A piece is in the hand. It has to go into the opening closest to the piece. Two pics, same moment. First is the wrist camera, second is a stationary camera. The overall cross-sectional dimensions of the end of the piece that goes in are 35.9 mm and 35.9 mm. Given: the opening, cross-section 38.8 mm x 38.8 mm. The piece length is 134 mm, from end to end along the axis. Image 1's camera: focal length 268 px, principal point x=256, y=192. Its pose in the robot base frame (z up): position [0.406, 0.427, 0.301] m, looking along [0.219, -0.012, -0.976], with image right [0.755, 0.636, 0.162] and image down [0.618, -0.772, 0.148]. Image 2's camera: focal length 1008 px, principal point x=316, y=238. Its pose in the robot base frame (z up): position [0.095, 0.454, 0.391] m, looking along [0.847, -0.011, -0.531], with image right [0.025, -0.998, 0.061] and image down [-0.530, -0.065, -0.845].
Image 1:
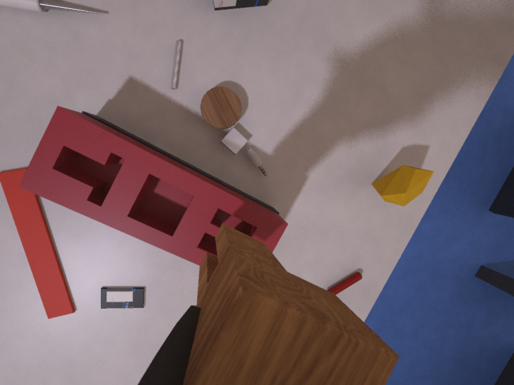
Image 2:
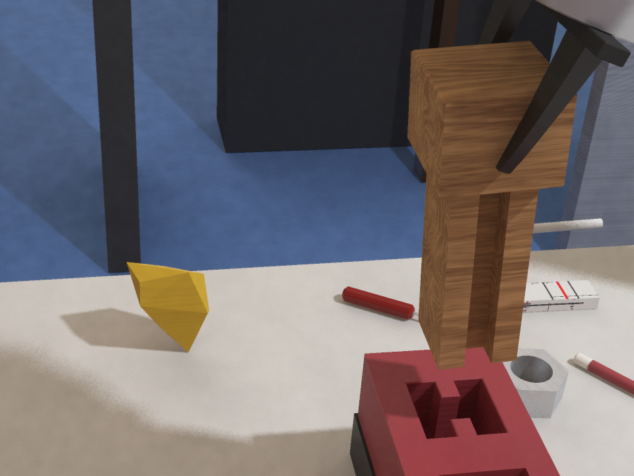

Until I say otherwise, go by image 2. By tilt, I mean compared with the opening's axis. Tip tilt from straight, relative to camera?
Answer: 3° away from the camera.
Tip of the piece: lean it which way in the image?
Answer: Left
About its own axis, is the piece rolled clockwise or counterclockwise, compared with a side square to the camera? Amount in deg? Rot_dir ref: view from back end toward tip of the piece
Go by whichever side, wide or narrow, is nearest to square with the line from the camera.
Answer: counterclockwise, 20°
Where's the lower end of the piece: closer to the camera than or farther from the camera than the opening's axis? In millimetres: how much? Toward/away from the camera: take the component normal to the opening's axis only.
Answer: farther, 2.0 mm
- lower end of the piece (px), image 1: x=232, y=254
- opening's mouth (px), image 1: x=227, y=237
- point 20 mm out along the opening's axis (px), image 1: x=228, y=244
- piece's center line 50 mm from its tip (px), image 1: x=241, y=281
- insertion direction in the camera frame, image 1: [-0.16, -0.15, 0.98]
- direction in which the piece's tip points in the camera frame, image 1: [-0.18, -0.07, 0.98]
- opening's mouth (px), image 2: x=455, y=406
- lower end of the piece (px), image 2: x=466, y=339
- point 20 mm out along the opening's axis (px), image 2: x=461, y=374
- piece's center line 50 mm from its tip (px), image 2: x=474, y=250
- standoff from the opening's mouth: 38.9 mm
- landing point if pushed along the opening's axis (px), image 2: x=454, y=403
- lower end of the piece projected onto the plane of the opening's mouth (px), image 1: x=229, y=238
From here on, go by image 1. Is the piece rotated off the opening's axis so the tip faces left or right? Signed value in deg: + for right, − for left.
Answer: -2
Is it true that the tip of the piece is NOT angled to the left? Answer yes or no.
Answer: no
